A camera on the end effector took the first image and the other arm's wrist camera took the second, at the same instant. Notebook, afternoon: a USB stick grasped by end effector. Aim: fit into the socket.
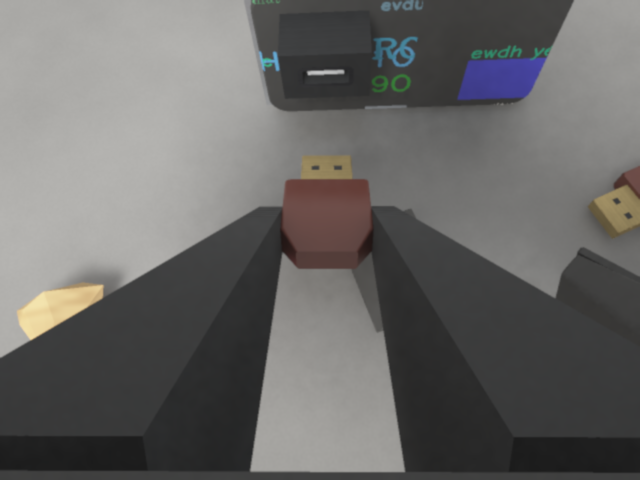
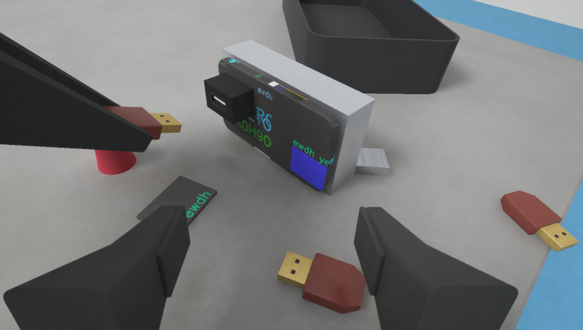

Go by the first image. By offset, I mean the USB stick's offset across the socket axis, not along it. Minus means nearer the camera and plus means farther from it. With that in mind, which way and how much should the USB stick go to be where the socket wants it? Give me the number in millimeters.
-1.1 mm
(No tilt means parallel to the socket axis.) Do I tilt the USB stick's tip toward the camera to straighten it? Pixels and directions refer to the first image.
Yes.
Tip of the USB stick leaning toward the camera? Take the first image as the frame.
No
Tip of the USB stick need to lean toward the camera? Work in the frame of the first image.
Yes
